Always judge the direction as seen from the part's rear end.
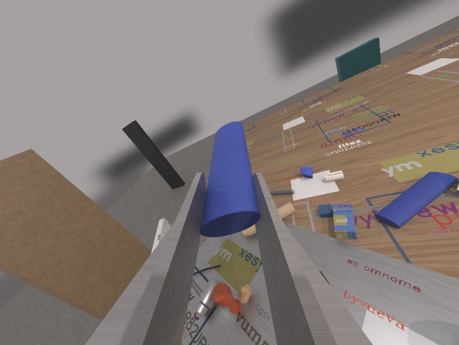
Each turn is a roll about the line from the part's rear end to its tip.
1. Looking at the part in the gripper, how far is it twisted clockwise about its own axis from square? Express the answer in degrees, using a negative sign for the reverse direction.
-28

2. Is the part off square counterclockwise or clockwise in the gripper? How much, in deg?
Counterclockwise, 28°
